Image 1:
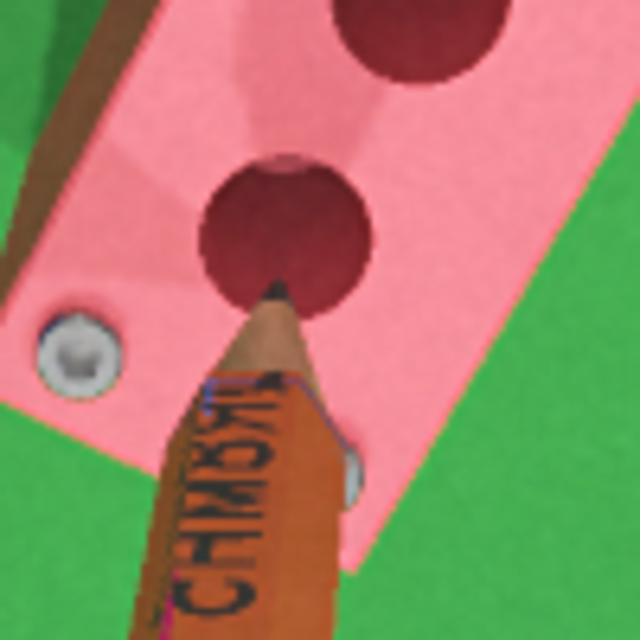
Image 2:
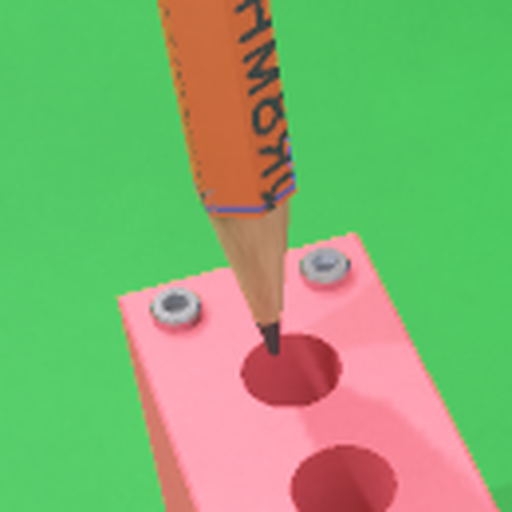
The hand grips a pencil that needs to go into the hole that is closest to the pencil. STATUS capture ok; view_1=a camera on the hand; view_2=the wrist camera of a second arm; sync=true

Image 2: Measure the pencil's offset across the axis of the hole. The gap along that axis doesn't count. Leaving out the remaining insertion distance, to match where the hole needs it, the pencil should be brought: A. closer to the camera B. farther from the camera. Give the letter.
A
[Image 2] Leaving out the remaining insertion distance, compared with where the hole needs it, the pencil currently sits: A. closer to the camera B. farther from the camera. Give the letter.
B
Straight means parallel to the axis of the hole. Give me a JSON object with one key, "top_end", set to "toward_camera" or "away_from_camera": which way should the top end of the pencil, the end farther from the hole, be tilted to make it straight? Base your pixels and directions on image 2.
{"top_end": "toward_camera"}
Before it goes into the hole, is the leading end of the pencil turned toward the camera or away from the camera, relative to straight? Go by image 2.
toward
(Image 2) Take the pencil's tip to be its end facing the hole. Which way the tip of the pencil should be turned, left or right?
It should be turned to the left.
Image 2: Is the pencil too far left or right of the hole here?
left
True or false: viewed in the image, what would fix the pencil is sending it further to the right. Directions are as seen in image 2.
True
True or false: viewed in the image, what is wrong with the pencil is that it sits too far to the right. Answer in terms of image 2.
False
